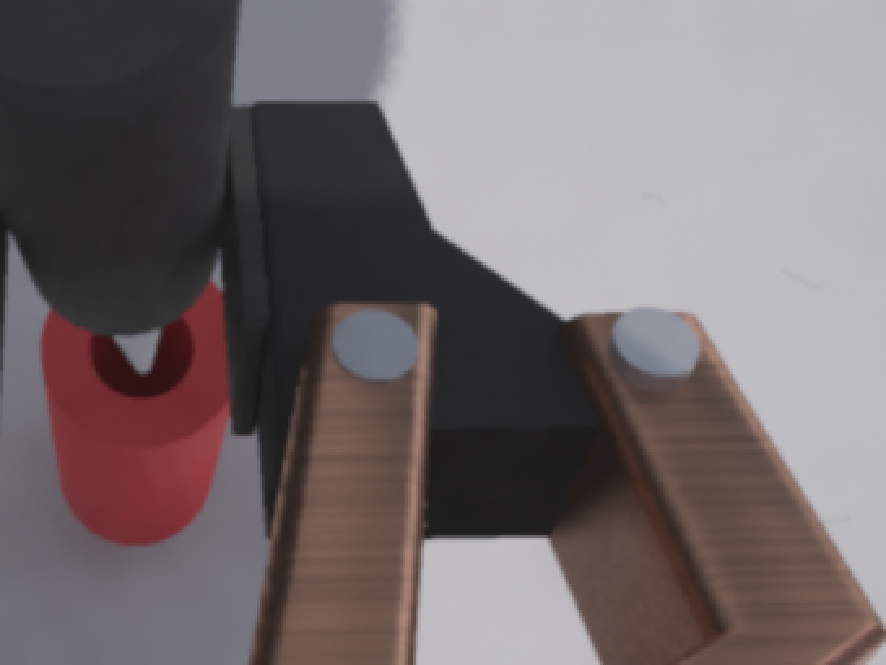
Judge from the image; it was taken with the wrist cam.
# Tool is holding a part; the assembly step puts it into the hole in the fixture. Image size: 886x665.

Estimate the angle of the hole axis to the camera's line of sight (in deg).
18 deg
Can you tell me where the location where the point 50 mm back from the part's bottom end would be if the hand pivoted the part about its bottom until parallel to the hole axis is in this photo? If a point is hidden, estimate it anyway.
(152, 175)
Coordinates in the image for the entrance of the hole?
(141, 347)
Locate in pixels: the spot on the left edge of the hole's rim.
(89, 345)
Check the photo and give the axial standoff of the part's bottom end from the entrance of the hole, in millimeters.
2.2 mm
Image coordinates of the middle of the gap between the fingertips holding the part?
(113, 166)
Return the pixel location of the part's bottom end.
(142, 364)
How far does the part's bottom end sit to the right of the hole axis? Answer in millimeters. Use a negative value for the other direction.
0.2
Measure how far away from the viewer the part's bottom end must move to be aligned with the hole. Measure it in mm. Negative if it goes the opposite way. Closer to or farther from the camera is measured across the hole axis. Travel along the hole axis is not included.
2.5
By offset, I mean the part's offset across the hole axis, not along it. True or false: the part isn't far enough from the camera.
True
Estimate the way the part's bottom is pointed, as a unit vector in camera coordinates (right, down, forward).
[0.00, 0.29, 0.96]
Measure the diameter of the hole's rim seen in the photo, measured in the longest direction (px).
105 px
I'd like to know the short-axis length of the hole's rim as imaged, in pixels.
100 px
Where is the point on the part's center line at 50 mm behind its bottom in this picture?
(124, 256)
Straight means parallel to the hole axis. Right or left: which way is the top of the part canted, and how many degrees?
Left, 2 degrees
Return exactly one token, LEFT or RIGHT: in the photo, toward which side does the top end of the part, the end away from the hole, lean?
LEFT
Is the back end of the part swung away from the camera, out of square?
No
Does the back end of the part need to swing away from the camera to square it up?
Yes
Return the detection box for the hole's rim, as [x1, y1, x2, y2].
[89, 298, 194, 398]
